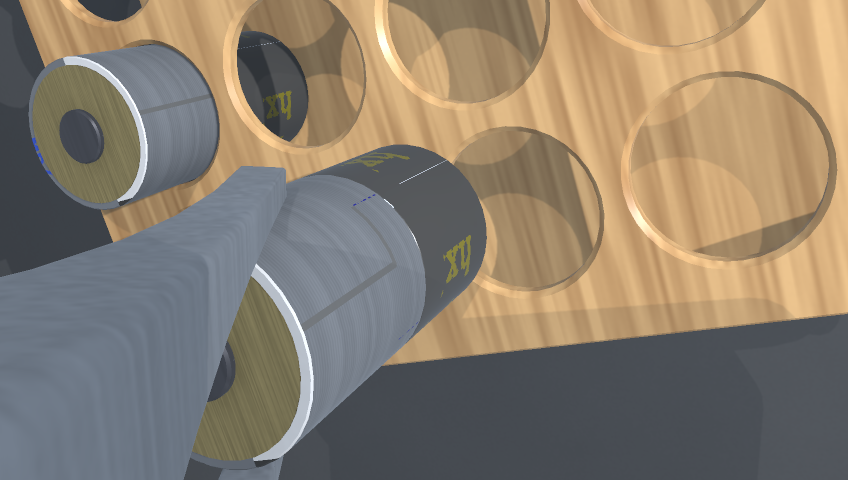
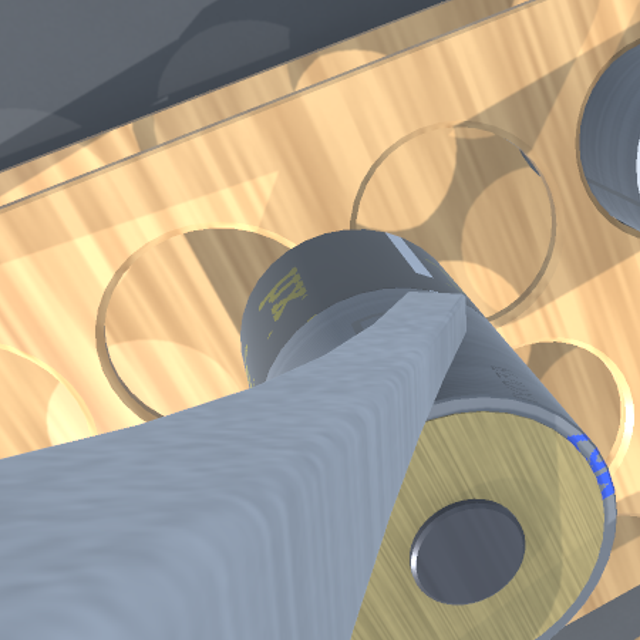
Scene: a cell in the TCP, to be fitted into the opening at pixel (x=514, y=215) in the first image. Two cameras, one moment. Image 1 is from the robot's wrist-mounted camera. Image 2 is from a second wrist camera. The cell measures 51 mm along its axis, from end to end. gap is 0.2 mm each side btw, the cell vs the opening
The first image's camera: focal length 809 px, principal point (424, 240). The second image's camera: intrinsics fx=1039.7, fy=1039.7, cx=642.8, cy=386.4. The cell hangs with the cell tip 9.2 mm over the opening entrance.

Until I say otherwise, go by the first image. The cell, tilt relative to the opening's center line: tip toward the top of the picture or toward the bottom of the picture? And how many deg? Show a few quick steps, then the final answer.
Tip at (408, 227)
30 mm back along its center line: (305, 290)
If it were straight, that would be at (304, 299)
The difference has a component of 8.2 px toward the top of the picture
At about 7.51 px/mm, that's 8.2 / 7.51 = 1.1 mm
Its back end leans asin(1.1 / 30) = 2° that way, so its tip points toward the bottom of the picture
Answer: 2 deg down
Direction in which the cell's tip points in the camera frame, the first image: [0.40, -0.27, 0.87]
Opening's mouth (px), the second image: (226, 336)
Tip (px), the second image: (356, 335)
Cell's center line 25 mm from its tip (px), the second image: (400, 420)
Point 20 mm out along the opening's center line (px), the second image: (238, 394)
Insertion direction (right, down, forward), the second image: [-0.41, -0.34, 0.85]
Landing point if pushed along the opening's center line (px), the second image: (344, 313)
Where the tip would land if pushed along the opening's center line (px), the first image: (431, 210)
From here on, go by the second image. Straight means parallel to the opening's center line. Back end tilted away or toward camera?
away
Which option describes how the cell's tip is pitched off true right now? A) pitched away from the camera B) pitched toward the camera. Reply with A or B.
B
